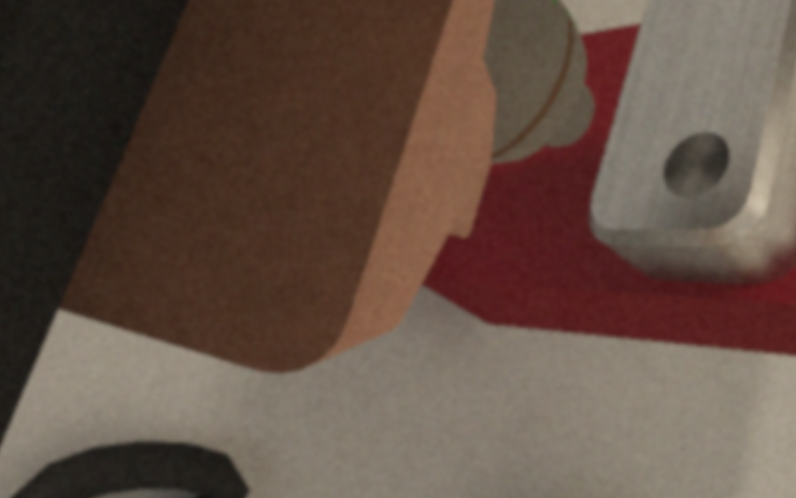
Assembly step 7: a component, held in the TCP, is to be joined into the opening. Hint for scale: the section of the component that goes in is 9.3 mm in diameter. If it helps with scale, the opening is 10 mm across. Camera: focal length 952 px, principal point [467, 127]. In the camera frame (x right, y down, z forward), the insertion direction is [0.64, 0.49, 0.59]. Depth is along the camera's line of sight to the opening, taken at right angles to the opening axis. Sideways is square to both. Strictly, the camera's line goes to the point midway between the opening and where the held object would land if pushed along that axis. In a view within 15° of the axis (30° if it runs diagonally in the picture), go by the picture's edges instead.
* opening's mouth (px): [695, 164]
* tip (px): [570, 117]
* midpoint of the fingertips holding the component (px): [426, 36]
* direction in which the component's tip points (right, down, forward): [0.72, 0.40, 0.56]
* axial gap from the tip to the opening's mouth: 15 mm
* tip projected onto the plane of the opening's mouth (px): [633, 172]
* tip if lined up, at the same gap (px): [633, 105]
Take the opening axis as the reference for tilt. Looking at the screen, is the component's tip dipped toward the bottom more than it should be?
No
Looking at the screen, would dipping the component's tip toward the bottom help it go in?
Yes
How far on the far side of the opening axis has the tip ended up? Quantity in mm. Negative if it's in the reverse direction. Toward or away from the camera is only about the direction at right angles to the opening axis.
7
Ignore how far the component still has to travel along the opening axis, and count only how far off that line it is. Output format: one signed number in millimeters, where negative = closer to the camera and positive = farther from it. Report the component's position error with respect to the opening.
7
